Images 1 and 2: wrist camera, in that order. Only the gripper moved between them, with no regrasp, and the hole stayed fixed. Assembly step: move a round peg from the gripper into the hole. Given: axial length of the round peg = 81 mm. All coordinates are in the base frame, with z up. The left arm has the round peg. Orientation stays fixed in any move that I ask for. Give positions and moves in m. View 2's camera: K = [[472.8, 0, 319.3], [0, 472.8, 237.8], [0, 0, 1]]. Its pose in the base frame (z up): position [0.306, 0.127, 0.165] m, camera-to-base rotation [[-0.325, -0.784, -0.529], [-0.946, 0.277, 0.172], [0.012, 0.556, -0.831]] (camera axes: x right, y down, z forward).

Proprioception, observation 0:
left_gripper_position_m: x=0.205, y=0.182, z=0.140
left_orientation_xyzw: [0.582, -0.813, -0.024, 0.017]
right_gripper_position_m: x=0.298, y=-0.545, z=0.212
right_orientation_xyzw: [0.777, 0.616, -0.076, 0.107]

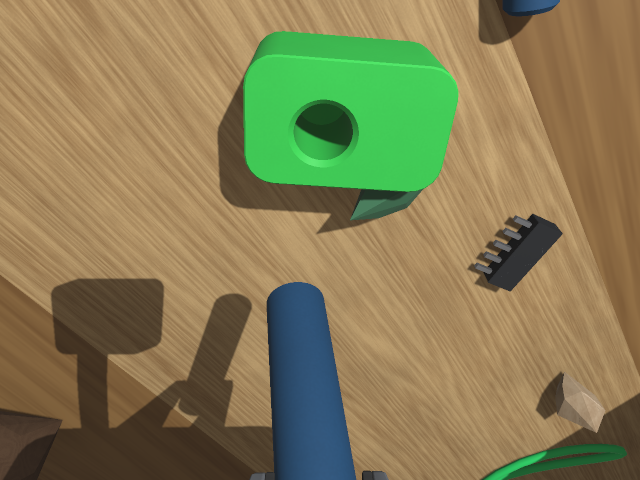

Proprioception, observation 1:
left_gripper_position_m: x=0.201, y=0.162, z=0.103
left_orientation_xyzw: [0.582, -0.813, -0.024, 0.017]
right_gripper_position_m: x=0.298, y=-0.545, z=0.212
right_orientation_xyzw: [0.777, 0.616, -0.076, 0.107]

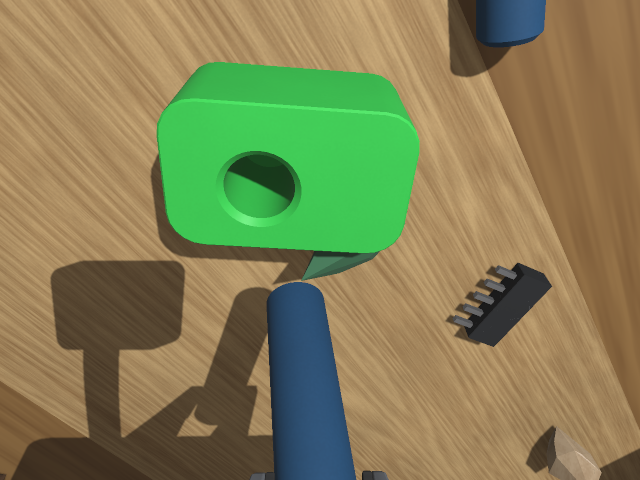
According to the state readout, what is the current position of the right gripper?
x=0.298, y=-0.545, z=0.212
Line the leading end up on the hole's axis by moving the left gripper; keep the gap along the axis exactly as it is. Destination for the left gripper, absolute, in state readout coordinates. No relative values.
x=0.242, y=0.158, z=0.103
